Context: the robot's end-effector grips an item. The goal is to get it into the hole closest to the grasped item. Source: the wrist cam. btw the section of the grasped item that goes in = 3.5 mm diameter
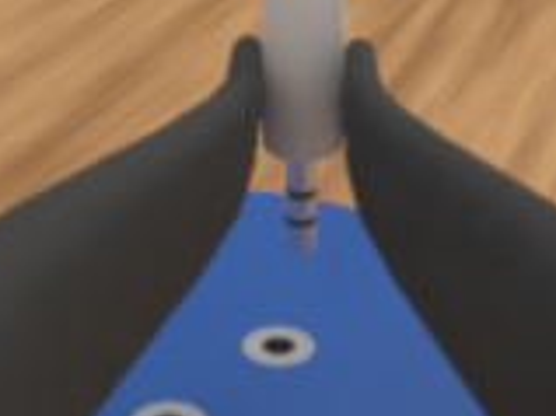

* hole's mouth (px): (278, 346)
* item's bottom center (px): (300, 251)
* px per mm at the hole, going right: 8.5
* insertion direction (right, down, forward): [-0.02, 0.98, 0.22]
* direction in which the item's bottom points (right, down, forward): [-0.01, 0.95, 0.32]

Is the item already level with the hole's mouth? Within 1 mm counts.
no
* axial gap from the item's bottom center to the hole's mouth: 13 mm
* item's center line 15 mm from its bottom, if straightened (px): (302, 128)
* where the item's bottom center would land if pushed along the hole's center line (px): (297, 353)

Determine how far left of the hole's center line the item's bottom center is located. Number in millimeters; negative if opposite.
-2

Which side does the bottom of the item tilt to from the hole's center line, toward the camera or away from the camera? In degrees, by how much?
6° away

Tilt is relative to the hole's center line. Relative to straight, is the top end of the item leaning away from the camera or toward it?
It leans 6 degrees toward the camera.
